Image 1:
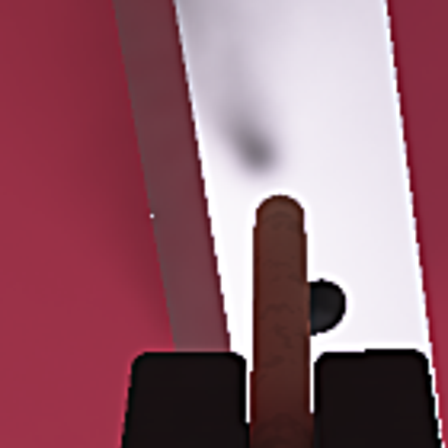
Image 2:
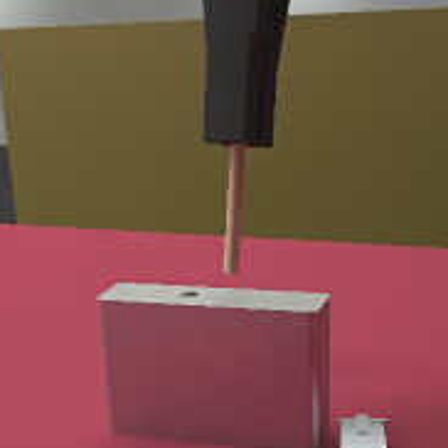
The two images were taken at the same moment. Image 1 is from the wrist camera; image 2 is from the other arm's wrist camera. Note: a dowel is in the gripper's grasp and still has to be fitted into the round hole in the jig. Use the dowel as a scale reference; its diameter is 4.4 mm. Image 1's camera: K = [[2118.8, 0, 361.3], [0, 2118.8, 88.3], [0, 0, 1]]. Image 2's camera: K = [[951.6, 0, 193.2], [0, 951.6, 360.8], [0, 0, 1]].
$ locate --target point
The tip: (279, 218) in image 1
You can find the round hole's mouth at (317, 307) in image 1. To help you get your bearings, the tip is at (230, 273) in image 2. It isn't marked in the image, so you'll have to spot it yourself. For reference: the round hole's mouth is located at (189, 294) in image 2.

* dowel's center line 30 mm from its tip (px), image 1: (281, 386)
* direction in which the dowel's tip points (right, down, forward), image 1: [-0.04, -0.34, 0.94]
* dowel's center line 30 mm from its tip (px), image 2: (236, 171)
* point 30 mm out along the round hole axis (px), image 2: (184, 195)
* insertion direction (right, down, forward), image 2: [0.05, 0.93, 0.35]
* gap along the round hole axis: 6 mm
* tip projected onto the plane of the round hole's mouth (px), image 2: (231, 293)
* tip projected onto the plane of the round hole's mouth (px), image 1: (263, 191)
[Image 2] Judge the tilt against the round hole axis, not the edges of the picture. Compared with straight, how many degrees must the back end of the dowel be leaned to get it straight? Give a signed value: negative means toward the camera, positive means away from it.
-12.3°
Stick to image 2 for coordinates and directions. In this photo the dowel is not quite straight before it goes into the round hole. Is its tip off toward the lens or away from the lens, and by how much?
Toward the lens, 12.3°
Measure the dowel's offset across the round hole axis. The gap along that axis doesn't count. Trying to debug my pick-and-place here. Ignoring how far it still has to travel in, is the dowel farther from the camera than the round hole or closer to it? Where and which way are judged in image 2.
Closer
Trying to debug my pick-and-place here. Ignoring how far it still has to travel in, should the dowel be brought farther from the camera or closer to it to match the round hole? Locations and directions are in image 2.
Farther
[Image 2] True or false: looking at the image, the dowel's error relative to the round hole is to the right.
True
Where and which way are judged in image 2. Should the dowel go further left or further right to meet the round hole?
left
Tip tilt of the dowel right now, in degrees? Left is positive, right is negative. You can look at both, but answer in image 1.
-13.6°
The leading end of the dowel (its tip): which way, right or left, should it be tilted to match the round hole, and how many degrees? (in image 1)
Left, 13.6°
